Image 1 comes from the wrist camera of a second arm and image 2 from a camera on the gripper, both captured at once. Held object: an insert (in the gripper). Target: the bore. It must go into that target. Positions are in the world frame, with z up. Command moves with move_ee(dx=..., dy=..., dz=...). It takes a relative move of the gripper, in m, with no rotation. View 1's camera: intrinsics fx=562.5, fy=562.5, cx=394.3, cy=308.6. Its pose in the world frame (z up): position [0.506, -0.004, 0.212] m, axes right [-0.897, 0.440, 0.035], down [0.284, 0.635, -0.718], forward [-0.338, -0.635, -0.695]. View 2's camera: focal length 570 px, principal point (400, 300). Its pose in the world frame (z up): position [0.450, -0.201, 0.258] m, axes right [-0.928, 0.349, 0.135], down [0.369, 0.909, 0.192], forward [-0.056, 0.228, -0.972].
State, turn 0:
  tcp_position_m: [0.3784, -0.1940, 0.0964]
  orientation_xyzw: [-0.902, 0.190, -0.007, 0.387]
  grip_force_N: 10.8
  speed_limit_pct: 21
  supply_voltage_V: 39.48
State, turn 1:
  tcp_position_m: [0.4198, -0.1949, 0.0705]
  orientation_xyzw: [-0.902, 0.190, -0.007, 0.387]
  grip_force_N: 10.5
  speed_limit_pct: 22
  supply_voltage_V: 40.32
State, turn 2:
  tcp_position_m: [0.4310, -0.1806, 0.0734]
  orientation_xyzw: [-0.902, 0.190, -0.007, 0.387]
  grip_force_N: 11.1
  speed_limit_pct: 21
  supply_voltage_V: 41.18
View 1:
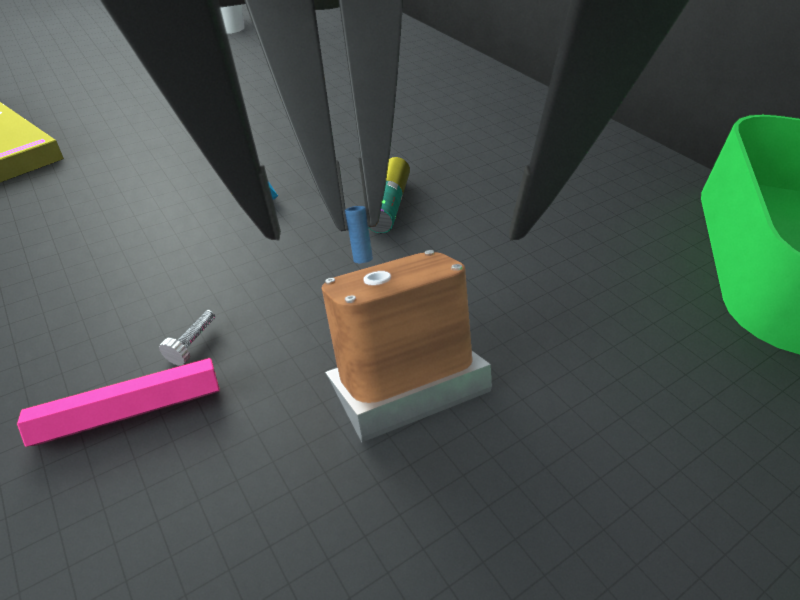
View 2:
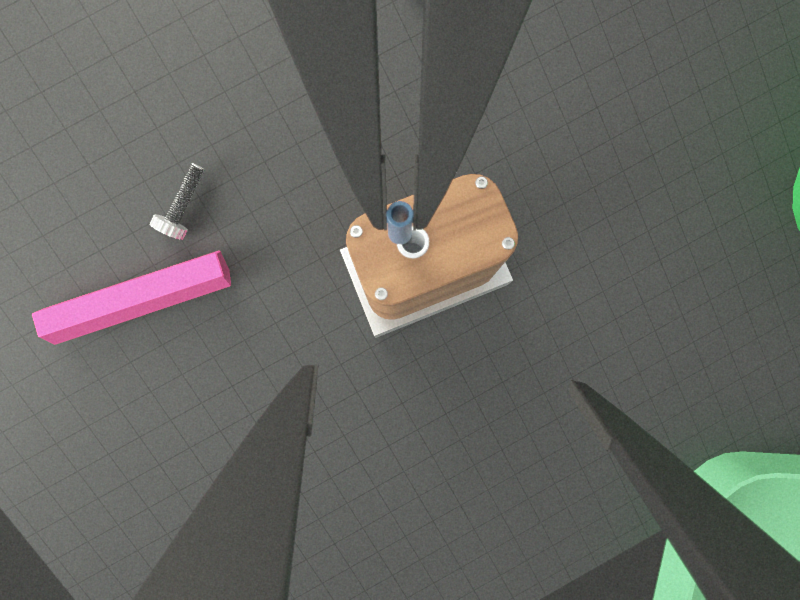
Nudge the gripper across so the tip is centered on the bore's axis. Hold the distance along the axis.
move_ee(dx=-0.0041, dy=0.0026, dz=0.0010)
